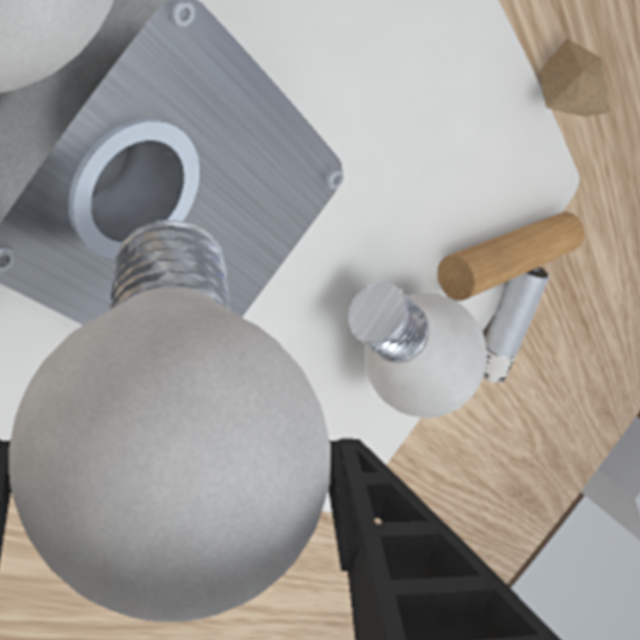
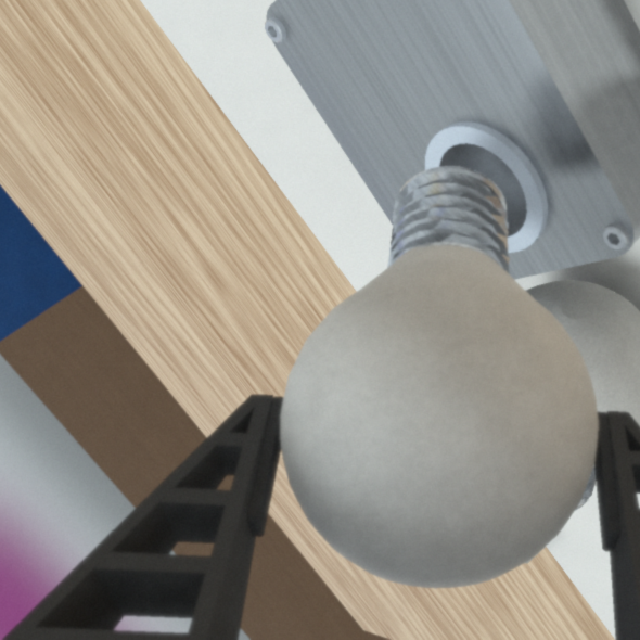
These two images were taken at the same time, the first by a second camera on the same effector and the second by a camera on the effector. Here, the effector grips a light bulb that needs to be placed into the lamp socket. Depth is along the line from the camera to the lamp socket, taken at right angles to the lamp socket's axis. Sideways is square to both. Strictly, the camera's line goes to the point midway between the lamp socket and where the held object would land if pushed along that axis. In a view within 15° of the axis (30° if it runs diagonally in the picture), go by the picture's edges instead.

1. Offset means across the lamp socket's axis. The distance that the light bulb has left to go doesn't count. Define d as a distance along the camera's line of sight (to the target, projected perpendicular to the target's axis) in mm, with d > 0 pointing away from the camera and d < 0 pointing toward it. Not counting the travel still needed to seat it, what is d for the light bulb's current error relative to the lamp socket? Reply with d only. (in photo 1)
4

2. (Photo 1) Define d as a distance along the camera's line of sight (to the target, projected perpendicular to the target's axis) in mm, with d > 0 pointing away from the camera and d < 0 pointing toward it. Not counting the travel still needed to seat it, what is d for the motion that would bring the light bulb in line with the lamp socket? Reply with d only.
-4

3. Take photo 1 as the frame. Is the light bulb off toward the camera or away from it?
away

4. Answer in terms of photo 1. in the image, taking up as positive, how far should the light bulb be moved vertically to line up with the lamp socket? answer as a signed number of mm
+9 mm

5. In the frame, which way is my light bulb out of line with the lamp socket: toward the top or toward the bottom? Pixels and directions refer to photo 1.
bottom

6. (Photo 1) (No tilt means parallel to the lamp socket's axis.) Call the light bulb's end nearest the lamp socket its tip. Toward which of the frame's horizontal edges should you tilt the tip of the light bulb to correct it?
Toward the bottom edge

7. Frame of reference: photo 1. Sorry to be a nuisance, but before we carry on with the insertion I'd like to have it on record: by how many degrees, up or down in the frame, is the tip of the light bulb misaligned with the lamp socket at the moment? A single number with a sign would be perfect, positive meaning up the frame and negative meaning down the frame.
+26°

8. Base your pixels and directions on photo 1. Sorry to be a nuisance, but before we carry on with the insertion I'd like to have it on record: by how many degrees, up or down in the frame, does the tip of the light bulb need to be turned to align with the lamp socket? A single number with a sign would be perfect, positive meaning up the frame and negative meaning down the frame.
-26°

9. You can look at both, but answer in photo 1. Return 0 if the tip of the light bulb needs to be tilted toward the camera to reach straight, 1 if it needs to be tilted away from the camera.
0

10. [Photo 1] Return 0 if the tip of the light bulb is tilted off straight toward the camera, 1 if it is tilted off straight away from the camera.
1
